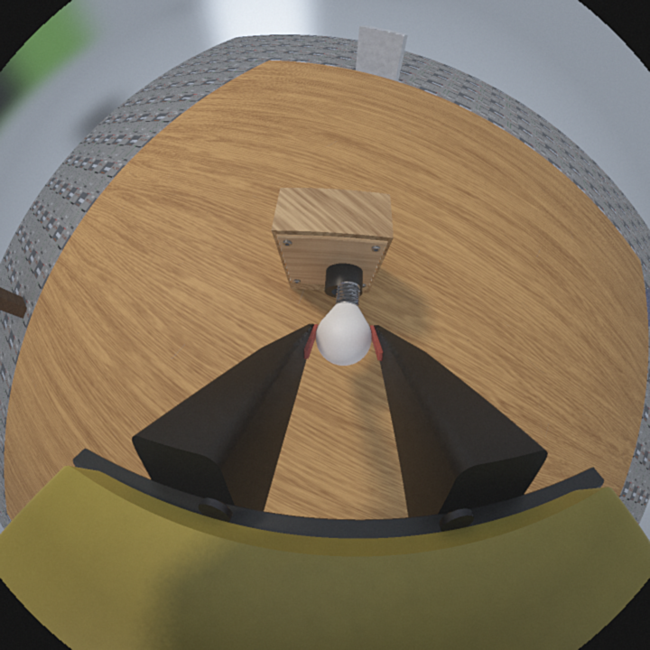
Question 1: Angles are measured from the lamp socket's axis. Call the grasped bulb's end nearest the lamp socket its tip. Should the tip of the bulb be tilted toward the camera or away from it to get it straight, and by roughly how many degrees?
Toward the camera, 6°
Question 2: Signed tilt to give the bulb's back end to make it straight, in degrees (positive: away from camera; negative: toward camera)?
+6°
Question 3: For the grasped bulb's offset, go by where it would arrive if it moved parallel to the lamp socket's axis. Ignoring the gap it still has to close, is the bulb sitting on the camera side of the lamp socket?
Yes
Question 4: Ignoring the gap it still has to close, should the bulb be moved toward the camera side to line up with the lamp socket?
No
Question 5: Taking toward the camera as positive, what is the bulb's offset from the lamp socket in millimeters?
12.6 mm
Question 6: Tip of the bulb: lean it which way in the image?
Left
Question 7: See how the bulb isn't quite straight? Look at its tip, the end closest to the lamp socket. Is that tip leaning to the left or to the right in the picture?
Right
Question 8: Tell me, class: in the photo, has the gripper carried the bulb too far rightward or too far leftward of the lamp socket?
It has carried it too far rightward.
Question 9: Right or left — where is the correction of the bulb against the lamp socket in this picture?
Left
